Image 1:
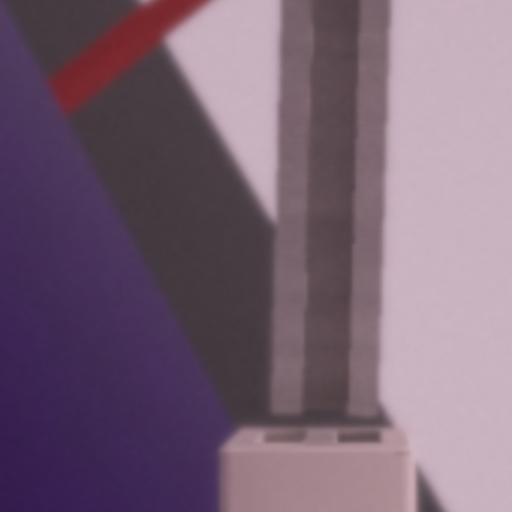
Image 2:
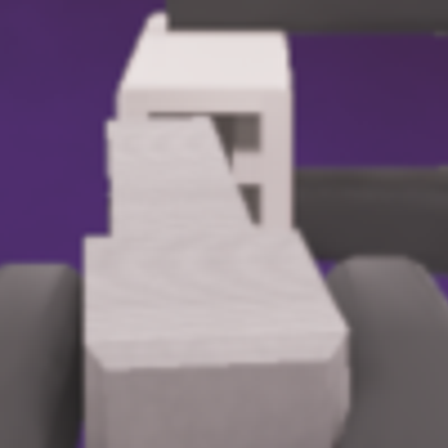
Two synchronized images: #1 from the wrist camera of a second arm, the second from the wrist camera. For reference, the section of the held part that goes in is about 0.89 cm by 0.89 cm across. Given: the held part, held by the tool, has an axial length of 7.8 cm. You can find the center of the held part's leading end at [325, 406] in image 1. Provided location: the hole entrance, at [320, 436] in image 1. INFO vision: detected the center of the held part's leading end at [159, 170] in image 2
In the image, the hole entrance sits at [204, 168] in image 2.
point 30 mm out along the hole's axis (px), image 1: [319, 74]
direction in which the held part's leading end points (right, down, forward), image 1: [-0.03, 0.99, 0.11]
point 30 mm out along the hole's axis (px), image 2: [194, 256]
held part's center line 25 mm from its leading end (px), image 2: [171, 231]
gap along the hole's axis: 2 mm
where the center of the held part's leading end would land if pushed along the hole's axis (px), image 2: [160, 164]
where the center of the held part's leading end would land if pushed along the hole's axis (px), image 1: [325, 431]

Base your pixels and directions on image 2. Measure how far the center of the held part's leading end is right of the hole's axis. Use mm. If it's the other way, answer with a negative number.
-4

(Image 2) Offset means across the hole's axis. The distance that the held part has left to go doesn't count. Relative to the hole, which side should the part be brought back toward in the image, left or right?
Right

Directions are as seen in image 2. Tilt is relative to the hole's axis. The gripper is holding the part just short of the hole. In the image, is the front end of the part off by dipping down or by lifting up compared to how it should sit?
down

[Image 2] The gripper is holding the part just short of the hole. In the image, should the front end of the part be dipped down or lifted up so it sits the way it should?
up

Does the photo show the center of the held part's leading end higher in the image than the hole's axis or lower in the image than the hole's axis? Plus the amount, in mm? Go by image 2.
0 mm
